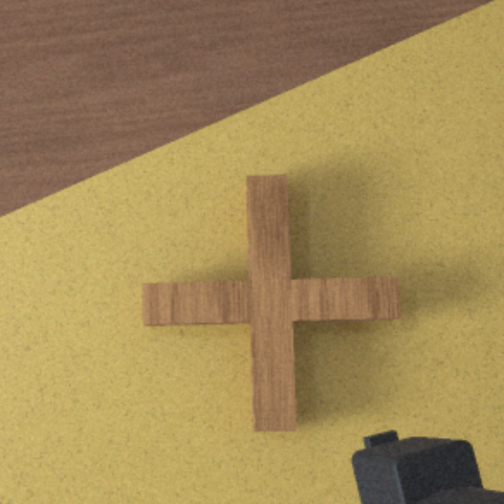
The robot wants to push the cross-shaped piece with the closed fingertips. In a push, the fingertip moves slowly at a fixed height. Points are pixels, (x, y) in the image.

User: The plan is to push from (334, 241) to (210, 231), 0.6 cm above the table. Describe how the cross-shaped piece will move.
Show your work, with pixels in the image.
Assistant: In the image, it goes mostly left.
The center of mass is at (269, 302).
The push's line passes above the center of mass.
Pushing left, above the center of mass, turns it counterclockwise.
Answer: It slides, and turns counterclockwise by about 35° (seen from above).
